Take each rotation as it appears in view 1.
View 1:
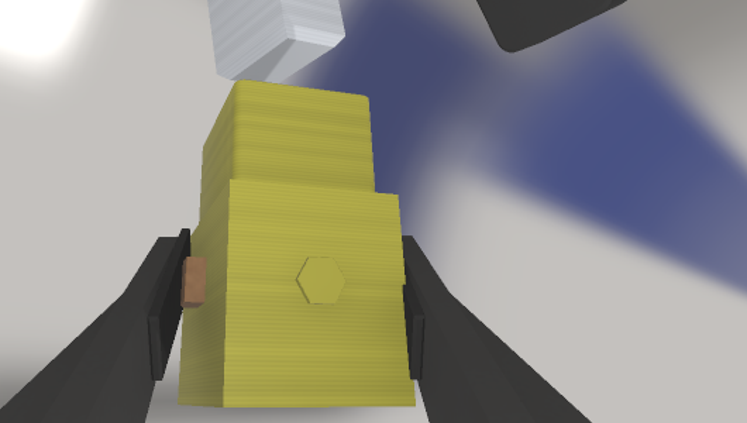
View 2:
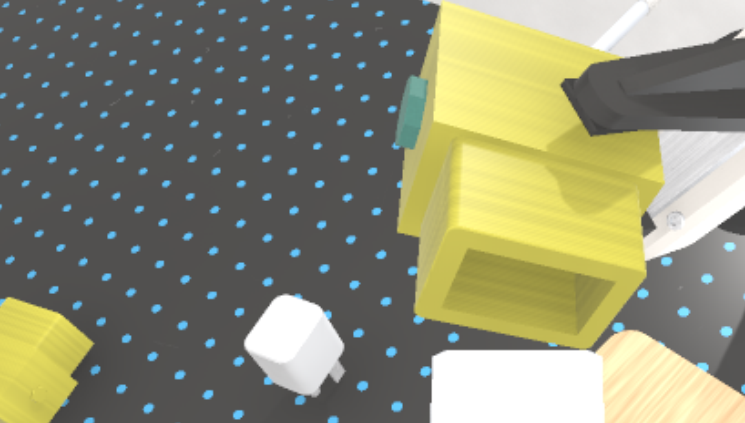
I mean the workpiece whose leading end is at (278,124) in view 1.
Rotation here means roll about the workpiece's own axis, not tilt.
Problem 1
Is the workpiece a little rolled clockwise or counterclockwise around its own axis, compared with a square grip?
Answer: clockwise
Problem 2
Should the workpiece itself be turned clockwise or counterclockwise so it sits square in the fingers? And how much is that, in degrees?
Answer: counterclockwise, 17°
